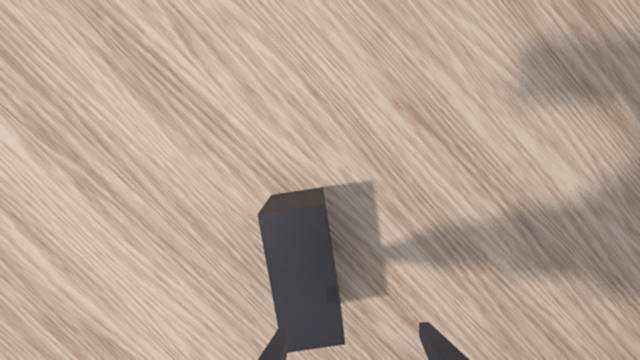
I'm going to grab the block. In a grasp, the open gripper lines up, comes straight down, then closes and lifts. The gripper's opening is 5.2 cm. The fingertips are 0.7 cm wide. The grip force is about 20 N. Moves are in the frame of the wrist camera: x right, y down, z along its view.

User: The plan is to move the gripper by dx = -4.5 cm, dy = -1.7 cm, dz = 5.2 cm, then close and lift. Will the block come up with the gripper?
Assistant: No.

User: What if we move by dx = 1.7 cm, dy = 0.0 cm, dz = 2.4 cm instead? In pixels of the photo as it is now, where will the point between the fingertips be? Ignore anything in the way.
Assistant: (385, 310)

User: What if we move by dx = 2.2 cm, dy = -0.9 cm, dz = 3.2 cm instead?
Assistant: (394, 286)
